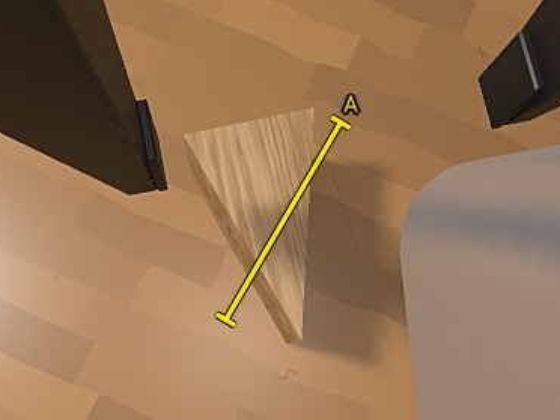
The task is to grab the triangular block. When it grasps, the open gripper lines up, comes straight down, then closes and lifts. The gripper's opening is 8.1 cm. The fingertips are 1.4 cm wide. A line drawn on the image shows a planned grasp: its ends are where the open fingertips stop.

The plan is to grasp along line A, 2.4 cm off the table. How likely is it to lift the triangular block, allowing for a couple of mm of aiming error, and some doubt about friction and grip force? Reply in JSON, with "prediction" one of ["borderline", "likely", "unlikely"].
{"prediction": "likely"}
